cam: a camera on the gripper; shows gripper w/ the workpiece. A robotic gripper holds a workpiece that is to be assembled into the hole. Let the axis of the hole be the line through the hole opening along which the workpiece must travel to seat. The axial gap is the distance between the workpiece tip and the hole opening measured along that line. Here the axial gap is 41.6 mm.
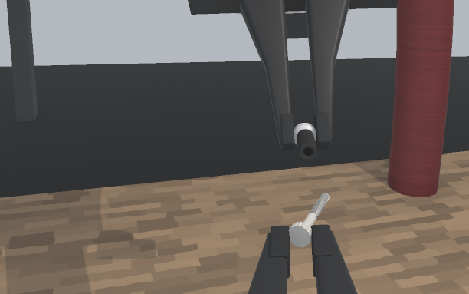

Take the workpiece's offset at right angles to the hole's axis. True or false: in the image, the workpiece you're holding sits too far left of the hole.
False
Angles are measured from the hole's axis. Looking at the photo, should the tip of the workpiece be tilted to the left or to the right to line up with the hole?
To the left.
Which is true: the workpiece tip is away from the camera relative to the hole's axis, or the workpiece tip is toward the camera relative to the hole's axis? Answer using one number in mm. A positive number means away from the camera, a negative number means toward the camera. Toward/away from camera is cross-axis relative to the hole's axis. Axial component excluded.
-0.1
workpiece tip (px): (325, 196)
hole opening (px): (308, 152)
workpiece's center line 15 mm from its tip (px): (311, 217)
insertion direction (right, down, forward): [-0.06, -0.24, 0.97]
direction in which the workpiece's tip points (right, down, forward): [0.34, -0.23, 0.91]
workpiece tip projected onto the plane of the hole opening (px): (314, 150)
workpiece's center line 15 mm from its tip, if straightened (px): (330, 218)
